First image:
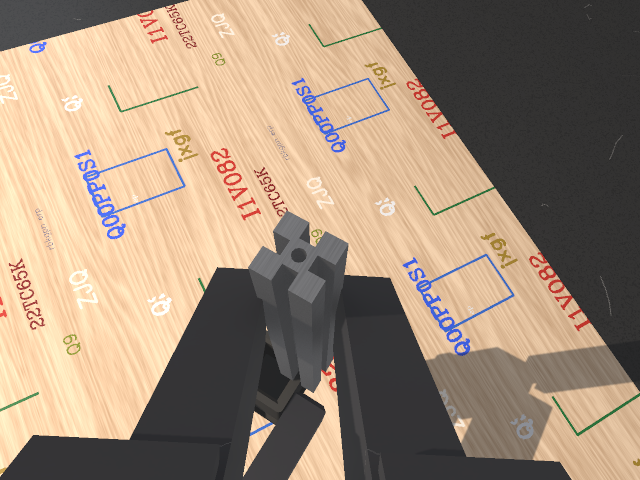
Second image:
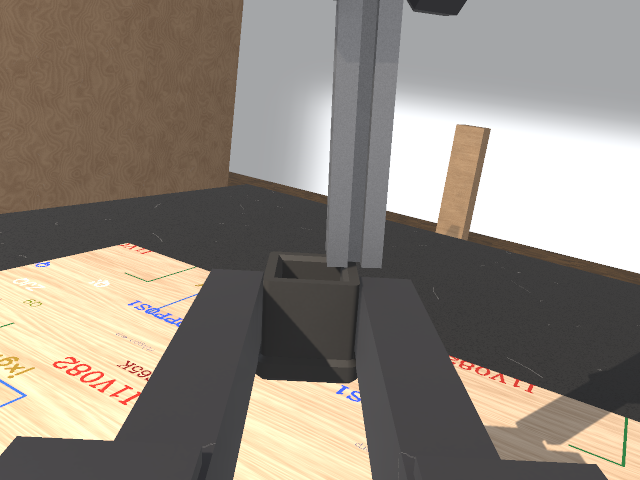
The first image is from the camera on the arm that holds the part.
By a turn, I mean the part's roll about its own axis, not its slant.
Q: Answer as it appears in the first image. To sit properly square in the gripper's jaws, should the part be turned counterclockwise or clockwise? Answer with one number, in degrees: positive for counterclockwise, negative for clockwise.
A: 28
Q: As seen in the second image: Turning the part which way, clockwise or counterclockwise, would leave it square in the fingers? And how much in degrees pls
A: 28° counterclockwise
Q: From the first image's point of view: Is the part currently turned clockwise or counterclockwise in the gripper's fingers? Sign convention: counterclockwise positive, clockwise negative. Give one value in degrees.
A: -28
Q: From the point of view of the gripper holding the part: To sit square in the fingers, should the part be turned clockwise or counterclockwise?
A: Counterclockwise
